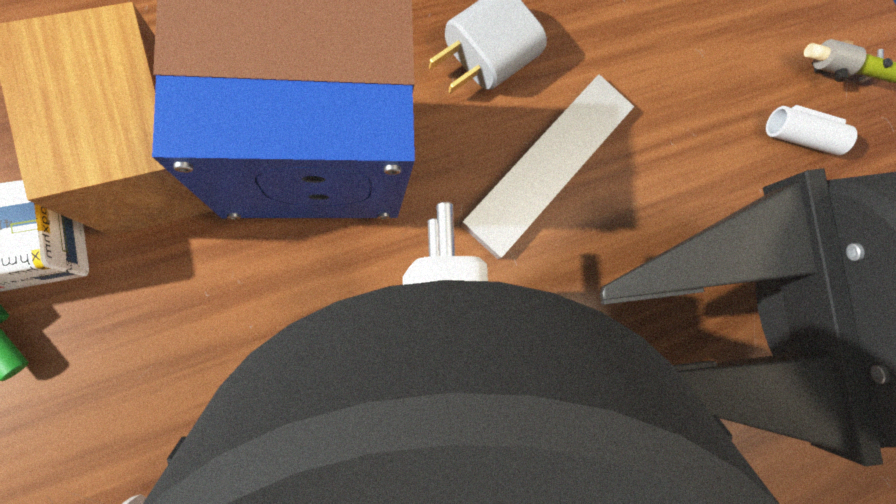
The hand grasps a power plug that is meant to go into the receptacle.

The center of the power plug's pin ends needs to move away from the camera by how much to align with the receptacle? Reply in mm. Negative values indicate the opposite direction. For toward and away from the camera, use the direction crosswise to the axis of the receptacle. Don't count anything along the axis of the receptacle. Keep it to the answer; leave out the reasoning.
+14.2
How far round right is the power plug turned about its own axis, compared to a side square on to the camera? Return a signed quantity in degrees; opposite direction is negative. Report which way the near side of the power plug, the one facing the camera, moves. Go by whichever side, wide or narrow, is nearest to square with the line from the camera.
+9
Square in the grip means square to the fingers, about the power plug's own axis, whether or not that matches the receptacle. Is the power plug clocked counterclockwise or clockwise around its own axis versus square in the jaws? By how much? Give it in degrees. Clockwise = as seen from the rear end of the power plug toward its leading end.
Clockwise, 9°
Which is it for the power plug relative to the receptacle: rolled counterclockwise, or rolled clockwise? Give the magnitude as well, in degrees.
0°
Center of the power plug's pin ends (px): [439, 212]
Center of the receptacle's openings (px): [316, 188]
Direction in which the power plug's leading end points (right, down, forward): [-0.04, -0.99, 0.16]
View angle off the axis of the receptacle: 74°
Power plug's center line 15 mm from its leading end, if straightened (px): [441, 264]
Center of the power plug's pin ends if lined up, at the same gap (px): [316, 224]
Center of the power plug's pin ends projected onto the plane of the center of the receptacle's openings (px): [438, 174]
